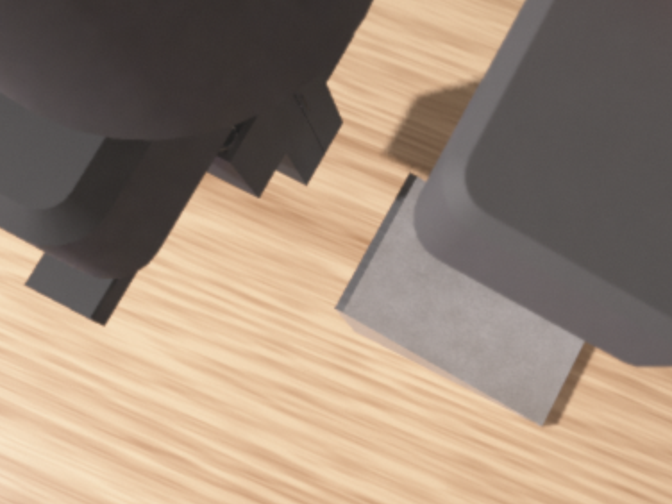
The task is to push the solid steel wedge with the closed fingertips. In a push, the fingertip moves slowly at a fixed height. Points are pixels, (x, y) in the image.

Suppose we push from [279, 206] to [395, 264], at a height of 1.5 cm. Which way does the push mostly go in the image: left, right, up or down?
right

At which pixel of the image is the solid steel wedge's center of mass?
[452, 295]

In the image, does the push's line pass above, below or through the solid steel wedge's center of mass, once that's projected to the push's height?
Through it

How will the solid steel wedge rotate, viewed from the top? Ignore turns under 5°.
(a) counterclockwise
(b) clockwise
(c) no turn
c
